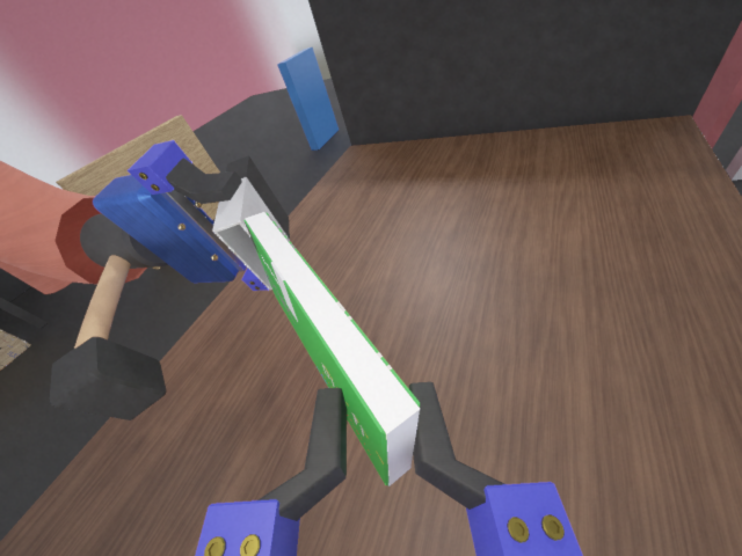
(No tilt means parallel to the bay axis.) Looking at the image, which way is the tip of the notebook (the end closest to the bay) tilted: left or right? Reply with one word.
left
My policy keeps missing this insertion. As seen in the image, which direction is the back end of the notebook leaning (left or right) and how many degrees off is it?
Right, 18 degrees
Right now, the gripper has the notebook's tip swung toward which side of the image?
Left
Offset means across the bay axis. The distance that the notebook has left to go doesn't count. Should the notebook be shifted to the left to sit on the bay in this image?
Yes
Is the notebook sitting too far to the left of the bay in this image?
No
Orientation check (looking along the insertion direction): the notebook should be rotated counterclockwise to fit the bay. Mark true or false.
True
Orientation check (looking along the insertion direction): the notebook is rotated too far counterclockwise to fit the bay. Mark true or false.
False
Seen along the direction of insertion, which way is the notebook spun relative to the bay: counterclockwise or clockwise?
It's spun clockwise.
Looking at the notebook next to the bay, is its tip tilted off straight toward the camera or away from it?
Its tip is tilted off away from the camera.
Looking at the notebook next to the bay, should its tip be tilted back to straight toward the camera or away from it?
Its tip should be tilted back toward the camera.
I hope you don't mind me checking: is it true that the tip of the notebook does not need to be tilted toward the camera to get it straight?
No
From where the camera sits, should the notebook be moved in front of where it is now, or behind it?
behind
